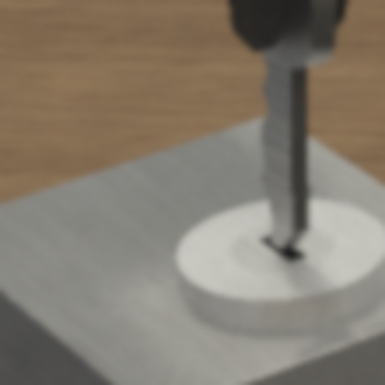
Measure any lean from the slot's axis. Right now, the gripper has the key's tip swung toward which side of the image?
Left
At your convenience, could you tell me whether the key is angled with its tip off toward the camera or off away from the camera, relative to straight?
Toward
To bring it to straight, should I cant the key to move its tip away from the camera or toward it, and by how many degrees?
Tip away from the camera, 6.2°
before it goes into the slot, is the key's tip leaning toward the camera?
yes
